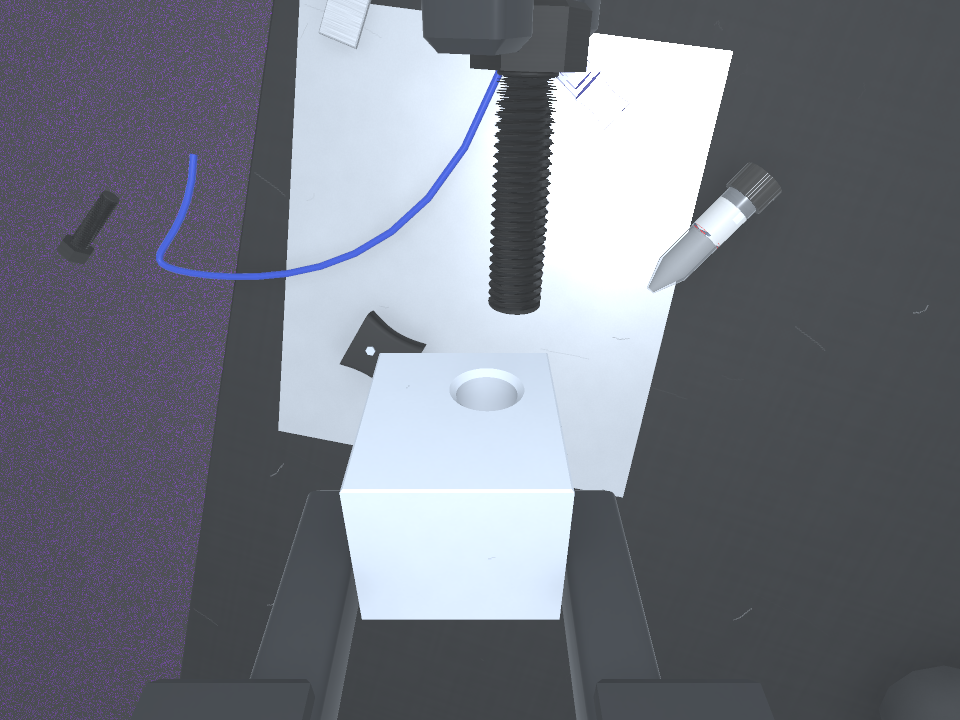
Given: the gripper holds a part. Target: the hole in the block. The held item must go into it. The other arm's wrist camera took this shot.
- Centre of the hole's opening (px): (486, 388)
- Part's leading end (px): (514, 305)
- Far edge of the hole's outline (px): (487, 371)
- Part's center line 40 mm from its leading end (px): (528, 64)
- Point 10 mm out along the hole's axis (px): (487, 341)
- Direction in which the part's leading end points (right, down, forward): [-0.03, 0.88, 0.47]
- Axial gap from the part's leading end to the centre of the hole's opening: 12 mm
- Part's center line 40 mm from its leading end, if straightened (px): (522, 64)
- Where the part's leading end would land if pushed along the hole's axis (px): (512, 361)
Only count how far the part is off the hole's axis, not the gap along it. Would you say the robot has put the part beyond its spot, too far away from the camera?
Yes
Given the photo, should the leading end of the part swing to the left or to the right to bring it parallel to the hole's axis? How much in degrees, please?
Right, 1°
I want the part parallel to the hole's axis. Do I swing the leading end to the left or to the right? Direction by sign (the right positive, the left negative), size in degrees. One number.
+1
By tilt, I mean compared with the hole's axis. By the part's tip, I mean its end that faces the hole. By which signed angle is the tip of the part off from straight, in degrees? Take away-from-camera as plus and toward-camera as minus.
-4°
